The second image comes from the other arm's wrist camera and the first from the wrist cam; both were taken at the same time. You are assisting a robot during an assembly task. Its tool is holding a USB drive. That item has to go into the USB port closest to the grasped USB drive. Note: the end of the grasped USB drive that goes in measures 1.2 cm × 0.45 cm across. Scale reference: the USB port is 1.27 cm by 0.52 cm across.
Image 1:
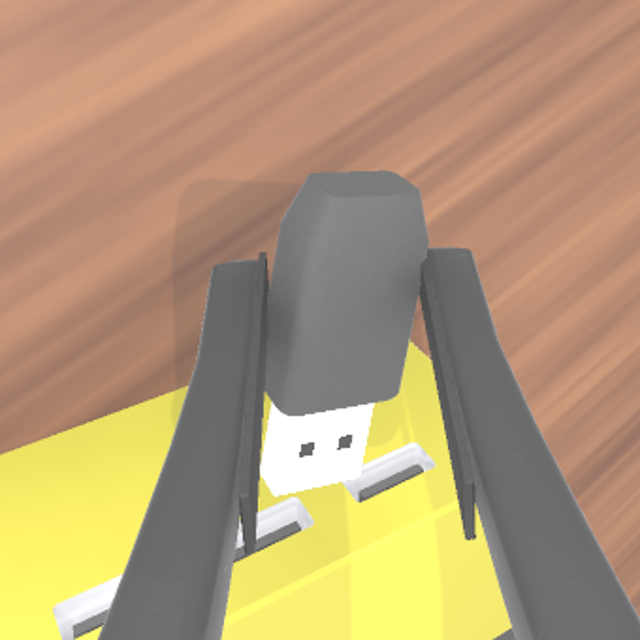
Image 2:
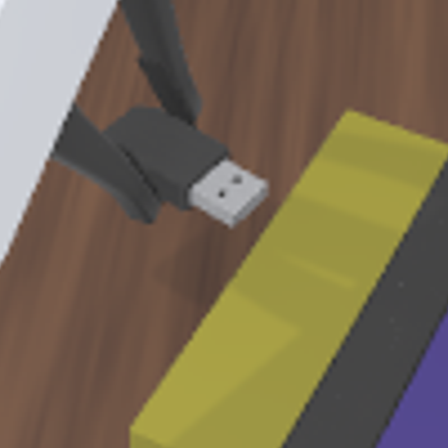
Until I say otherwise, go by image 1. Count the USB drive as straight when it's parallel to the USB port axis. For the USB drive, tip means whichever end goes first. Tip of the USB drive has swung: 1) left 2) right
1
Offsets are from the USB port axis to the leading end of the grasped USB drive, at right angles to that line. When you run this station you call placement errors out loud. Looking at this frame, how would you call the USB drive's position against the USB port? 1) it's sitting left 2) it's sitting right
2
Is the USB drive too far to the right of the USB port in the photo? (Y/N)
Y
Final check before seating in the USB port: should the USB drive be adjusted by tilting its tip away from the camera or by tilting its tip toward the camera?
It should be adjusted by tilting its tip 6° away from the camera.
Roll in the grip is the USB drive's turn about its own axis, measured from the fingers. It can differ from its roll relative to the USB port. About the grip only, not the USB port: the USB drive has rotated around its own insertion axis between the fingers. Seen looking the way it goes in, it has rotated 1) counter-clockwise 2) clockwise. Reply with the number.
1
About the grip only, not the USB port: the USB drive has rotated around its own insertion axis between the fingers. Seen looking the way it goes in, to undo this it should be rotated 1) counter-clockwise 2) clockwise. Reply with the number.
2
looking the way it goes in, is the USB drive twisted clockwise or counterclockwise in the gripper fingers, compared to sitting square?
counterclockwise
